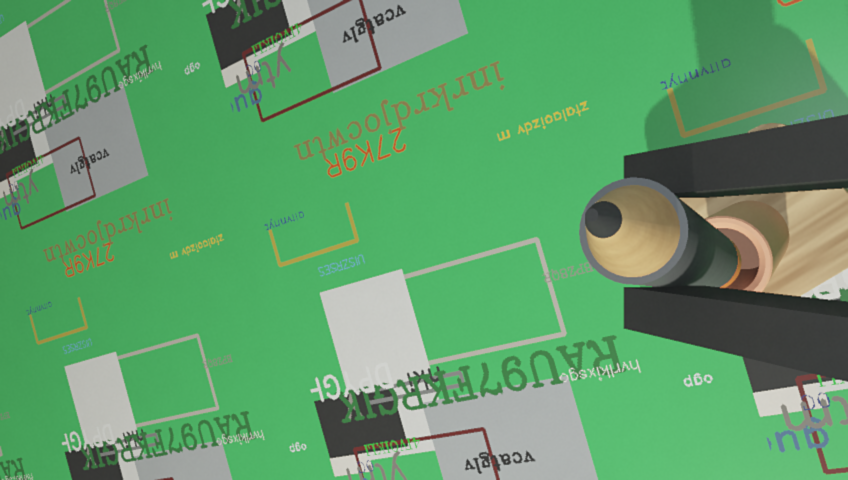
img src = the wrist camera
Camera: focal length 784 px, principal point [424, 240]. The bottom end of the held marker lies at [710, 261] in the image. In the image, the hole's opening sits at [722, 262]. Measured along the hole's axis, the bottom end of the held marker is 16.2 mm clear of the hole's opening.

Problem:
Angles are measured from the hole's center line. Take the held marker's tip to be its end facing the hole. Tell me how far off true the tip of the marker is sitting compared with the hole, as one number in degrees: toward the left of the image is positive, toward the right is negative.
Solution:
2°
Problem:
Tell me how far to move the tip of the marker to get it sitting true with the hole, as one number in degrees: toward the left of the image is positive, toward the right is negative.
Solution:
-2°
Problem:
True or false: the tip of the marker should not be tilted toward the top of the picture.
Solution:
False
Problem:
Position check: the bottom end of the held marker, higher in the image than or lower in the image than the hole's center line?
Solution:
Higher
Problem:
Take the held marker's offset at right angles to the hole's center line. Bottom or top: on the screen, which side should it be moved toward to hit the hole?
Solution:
bottom
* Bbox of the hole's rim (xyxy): [686, 228, 758, 295]
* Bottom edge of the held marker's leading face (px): [709, 285]
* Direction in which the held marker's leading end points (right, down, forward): [0.43, 0.07, 0.90]
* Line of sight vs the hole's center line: 11°
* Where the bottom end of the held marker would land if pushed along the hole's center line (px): [721, 252]
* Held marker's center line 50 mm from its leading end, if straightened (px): [661, 303]
